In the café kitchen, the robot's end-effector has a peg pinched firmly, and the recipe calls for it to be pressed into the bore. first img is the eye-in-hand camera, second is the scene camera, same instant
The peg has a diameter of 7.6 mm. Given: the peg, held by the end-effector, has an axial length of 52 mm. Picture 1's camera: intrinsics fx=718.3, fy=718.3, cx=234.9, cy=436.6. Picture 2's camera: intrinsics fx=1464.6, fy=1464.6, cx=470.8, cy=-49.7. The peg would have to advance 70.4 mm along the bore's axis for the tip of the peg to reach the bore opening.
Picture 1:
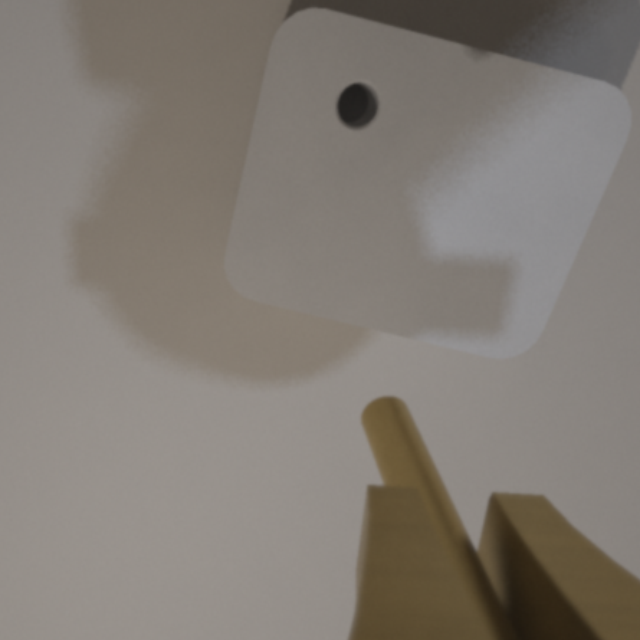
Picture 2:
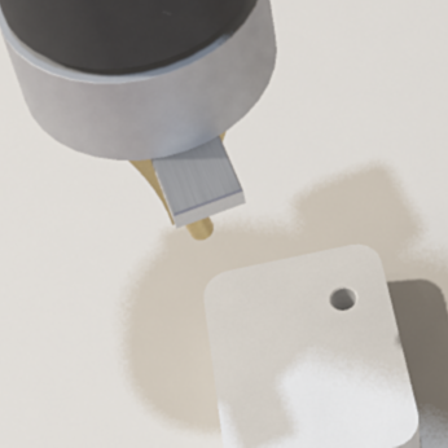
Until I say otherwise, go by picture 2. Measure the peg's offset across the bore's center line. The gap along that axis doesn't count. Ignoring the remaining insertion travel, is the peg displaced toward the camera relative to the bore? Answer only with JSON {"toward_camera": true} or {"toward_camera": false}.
{"toward_camera": true}

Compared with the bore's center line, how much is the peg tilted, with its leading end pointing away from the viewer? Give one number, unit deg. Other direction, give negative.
9

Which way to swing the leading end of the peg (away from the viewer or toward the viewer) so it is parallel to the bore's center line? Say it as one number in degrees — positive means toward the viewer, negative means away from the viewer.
9

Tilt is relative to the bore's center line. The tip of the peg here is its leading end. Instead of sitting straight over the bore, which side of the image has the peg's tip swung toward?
Right

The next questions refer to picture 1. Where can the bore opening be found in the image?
(358, 105)

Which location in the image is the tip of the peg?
(383, 412)

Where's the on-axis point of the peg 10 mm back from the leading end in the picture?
(398, 450)

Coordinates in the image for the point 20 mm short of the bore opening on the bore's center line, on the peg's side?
(367, 107)

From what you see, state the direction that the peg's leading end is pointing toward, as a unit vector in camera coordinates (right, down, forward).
[-0.06, -0.58, 0.82]

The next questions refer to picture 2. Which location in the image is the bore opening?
(343, 298)

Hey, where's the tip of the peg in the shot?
(202, 230)

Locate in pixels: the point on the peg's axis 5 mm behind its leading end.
(198, 223)

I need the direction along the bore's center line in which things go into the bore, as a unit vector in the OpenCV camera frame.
[0.01, 0.71, 0.70]

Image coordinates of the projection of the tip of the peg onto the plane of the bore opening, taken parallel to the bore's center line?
(230, 348)

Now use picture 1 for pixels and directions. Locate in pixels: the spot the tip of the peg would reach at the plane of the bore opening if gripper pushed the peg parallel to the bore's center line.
(347, 295)

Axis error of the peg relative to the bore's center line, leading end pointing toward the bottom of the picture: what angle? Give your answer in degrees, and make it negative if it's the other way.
-9

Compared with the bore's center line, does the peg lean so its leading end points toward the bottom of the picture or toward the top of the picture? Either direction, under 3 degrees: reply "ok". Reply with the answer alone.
up

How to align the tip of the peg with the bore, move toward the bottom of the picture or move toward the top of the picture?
up

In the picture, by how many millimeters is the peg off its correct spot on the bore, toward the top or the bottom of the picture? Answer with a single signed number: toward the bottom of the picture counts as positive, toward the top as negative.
+43 mm
